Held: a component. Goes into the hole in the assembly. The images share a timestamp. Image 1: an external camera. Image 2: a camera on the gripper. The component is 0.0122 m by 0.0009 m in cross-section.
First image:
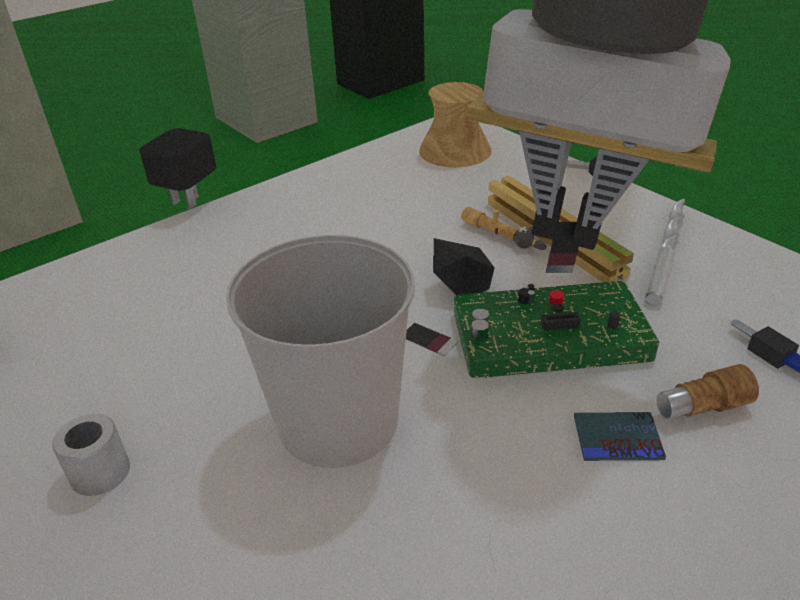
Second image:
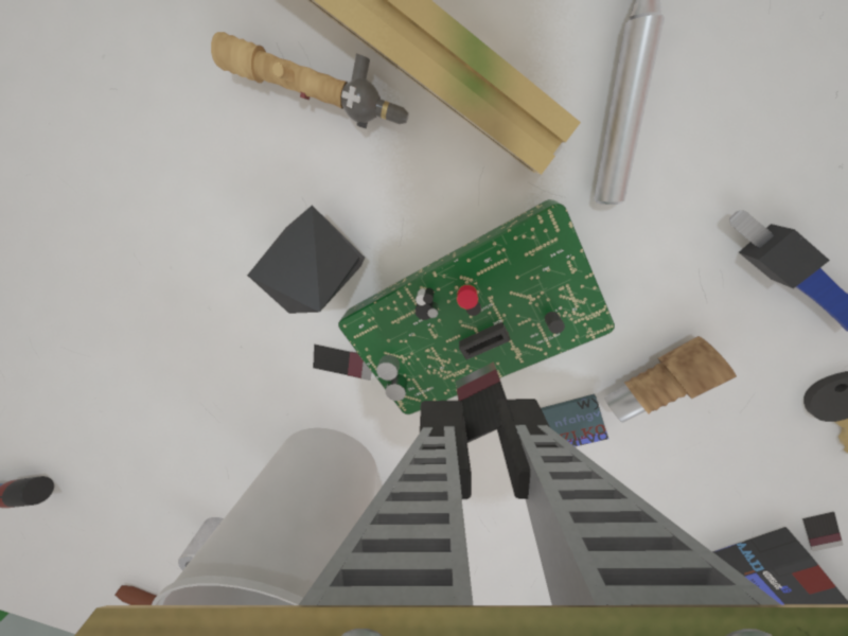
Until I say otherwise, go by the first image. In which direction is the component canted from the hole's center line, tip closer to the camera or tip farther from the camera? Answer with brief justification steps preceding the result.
If it were straight, the component would be seen about 55° from end-on
It's seen about 59° from end-on
Its rear end leans 59 - 55 = 4° farther from the camera, so its tip points closer to the camera
Answer: closer
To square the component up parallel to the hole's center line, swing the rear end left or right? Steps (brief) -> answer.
Tip at (559, 272)
20 mm back along its center line: (568, 233)
If it were straight, that would be at (563, 234)
The difference has a component of 4.3 px right
At about 2.39 px/mm, that's 4.3 / 2.39 = 1.8 mm
Its rear end leans asin(1.8 / 20) = 5° that way, so its tip points left
Answer: left
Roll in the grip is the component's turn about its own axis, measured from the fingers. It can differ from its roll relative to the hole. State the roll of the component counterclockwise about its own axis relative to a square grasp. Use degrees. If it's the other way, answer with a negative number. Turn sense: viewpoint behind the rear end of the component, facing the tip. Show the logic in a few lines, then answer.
Across its tip, its midline runs from (545, 272) to (572, 272)
Square in the fingers, that would run from (545, 268) to (572, 276)
So it's rolled about 29° counterclockwise
Answer: 29
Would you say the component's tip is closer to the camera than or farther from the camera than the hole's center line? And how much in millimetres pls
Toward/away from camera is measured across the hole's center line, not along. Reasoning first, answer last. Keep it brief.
The first image: tip at (559, 272), hole at (561, 316)
The second image: tip at (475, 372), hole at (484, 344)
Let g be the gap along the axis, d the offset away from the first image's camera, and s the offset to the right in the first image
s ≈ -3.4 mm
In the first image it looks 19.4 mm out along the axis: 0.79 g + 0.62 d = 19.4
In the second image it looks 7.6 mm out along the axis: 0.5 g - 0.87 d - 0.02 s = 7.6
Solving: g = 21.6 mm, d = 3.8 mm
Answer: farther, 3.8 mm
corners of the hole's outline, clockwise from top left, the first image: (546, 316), (575, 314), (576, 317), (547, 319)
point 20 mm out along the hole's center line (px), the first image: (565, 281)
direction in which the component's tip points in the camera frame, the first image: [-0.08, 0.81, 0.58]
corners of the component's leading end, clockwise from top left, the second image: (455, 381), (493, 361), (495, 364), (457, 383)
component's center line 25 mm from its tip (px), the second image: (488, 430)
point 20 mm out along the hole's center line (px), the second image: (488, 379)
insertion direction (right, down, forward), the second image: [0.10, -0.43, 0.90]
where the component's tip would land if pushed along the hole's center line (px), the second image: (472, 336)
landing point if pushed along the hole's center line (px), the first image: (554, 310)
